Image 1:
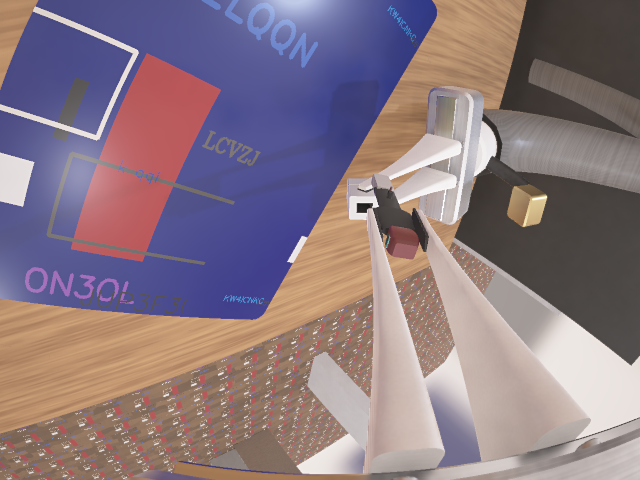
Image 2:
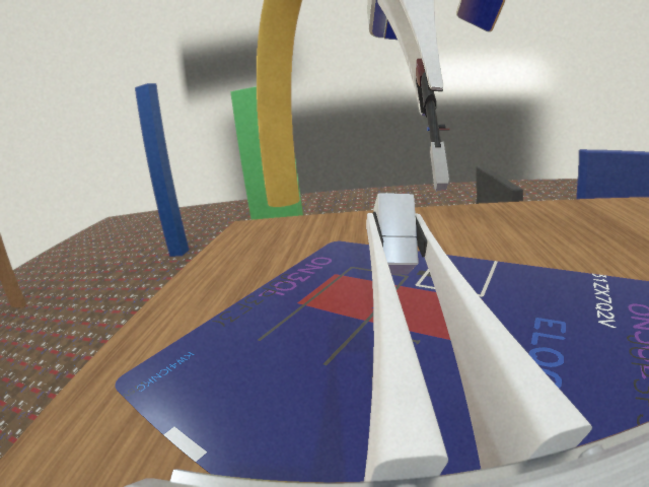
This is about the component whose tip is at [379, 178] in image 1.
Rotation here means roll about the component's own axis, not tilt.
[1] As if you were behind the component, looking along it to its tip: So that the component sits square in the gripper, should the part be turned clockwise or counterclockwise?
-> Counterclockwise
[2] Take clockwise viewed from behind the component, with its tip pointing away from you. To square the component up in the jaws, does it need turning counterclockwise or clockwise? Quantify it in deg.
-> Counterclockwise, 10 degrees
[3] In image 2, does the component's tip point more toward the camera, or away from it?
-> Toward
